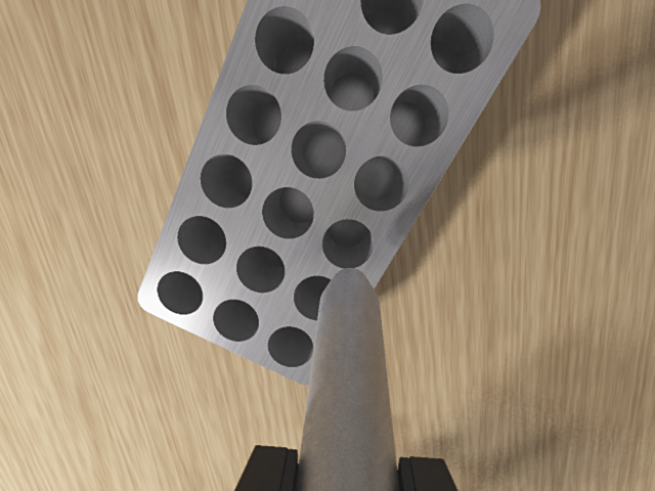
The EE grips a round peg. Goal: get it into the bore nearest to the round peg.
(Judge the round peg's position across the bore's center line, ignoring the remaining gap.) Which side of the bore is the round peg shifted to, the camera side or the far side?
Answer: The far side, 10 mm.
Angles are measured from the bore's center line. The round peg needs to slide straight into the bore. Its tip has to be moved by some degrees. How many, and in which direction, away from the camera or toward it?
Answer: 16 degrees, away from the camera.
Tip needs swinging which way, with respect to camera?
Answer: Away from the camera.
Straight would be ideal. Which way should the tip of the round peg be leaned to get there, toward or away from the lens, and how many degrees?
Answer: Away from the lens, 16°
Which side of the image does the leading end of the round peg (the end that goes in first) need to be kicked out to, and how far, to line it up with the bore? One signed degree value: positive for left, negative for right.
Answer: 2°
